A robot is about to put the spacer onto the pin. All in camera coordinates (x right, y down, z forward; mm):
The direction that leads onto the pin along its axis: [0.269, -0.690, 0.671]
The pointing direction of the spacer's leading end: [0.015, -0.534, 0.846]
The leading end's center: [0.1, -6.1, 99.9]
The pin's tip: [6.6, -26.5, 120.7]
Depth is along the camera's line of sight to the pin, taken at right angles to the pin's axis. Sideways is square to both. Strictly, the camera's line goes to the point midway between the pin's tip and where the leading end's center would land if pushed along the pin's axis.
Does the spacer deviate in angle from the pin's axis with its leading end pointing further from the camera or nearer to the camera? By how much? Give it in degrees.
further, 17 degrees
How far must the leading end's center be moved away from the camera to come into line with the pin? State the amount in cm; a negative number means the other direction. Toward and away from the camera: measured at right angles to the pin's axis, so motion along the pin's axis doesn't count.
0.10
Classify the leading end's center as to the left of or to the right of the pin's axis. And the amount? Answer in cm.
right, 0.13 cm
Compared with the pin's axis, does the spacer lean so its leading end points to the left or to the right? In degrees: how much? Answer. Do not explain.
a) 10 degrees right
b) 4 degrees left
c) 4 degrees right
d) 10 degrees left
d
